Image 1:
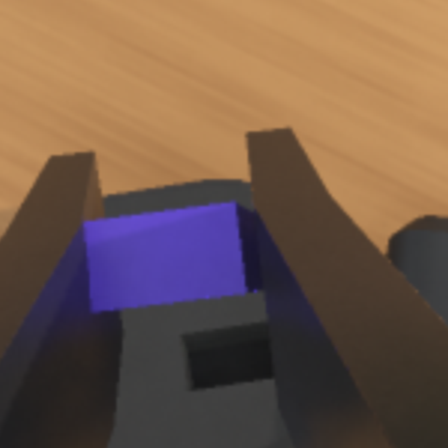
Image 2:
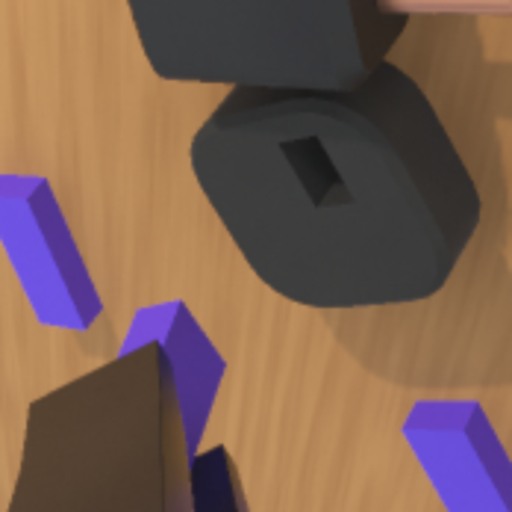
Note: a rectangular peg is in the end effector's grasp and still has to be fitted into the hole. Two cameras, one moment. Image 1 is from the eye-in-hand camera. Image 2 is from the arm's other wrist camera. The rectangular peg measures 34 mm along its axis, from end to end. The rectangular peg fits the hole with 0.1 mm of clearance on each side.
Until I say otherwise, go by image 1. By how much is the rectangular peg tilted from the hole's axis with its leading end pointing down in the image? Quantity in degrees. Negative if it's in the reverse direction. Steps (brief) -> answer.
Leading end at (213, 262)
30 mm back along its center line: (170, 257)
If it were straight, that would be at (189, 174)
The difference has a component of 80.5 px down in the image
At about 11.73 px/mm, that's 80.5 / 11.73 = 6.9 mm
Its rear end leans asin(6.9 / 30) = 13° that way, so its leading end points up in the image
Answer: -13
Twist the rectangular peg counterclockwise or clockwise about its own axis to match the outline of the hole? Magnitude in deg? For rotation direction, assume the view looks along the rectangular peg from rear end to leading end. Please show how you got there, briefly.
Across its leading end, its midline runs from (209, 227) to (217, 296)
Matched to the hole, that would run from (207, 227) to (218, 296)
So it's rolled about 2° clockwise
Answer: counterclockwise, 2°
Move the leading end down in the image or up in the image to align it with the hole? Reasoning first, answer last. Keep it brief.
Leading end at (213, 262), hole at (232, 355)
Gap along the axis ≈ 37.2 mm
Pushed straight in, it lands at (232, 332)
Its miss has a component of 23.1 px up in the image
Scale that way ≈ 7.79 px/mm
Offset = 23.1 / 7.79 = 3.0 mm
Answer: down
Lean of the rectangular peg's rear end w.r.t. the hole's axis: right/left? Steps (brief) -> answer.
Leading end at (213, 262)
30 mm back along its center line: (170, 257)
If it were straight, that would be at (189, 174)
The difference has a component of 19.1 px left
At about 12.1 px/mm, that's 19.1 / 12.1 = 1.6 mm
Its rear end leans asin(1.6 / 30) = 3° that way, so its leading end points right
Answer: left
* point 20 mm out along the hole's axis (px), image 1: (223, 323)
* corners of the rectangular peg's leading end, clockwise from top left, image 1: (150, 235), (267, 219), (276, 289), (158, 304)
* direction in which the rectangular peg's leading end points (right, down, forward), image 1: [0.12, 0.14, 0.98]
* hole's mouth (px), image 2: (316, 172)
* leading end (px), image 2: (182, 336)
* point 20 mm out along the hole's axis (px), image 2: (256, 257)
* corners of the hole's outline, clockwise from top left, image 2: (277, 143), (316, 135), (356, 202), (316, 208)
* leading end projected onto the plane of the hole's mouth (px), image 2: (299, 173)
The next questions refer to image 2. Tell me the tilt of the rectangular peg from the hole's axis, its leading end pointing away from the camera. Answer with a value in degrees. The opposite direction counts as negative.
8
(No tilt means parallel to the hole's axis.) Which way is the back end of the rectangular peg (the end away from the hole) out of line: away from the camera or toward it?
Toward it
